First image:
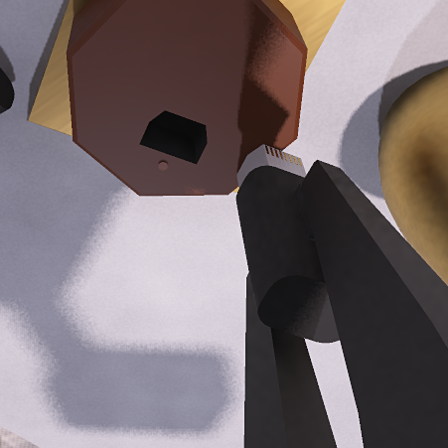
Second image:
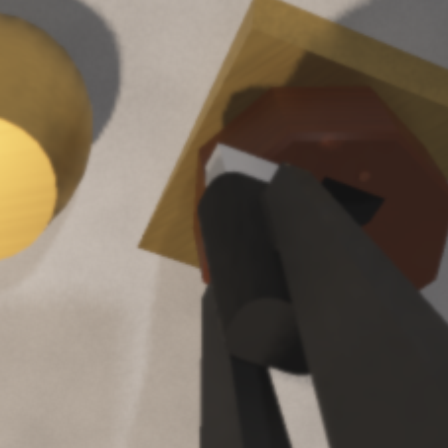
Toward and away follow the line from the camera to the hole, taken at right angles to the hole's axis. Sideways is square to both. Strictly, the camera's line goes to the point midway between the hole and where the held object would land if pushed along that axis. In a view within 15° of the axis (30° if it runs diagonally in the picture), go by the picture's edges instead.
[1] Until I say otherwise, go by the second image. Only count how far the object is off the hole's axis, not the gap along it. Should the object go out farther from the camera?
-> Yes
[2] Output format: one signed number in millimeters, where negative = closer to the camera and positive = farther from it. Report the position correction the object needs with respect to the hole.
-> 15.0
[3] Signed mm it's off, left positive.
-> 15.5 mm
